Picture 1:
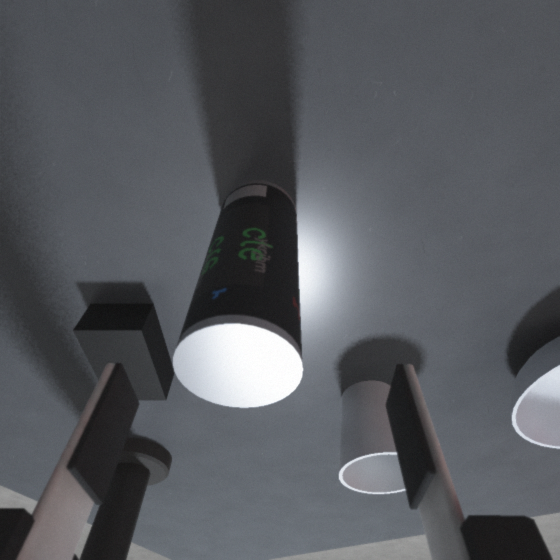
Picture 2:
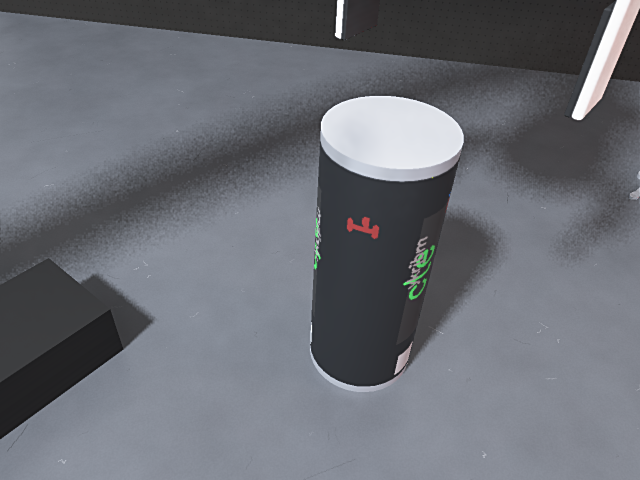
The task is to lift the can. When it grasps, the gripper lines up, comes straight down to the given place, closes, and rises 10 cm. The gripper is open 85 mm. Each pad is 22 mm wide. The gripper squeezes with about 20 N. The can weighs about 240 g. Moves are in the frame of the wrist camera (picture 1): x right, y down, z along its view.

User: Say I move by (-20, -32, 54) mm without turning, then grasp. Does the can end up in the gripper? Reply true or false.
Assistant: true

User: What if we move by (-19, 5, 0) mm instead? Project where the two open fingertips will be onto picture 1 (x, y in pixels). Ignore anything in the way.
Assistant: (73, 397) and (330, 398)

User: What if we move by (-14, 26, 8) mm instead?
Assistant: (101, 449) and (342, 452)

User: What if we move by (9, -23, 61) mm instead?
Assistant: (200, 302) and (371, 302)

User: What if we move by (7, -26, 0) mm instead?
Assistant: (153, 305) and (412, 305)
